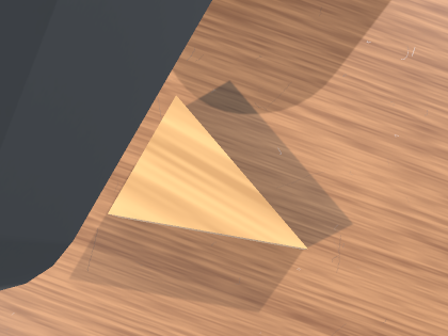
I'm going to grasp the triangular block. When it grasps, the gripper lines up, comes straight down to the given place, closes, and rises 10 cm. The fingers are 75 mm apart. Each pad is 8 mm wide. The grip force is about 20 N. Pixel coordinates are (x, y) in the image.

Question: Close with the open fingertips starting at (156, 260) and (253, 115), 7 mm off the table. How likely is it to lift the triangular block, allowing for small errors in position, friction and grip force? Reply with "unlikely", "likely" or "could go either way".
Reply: likely
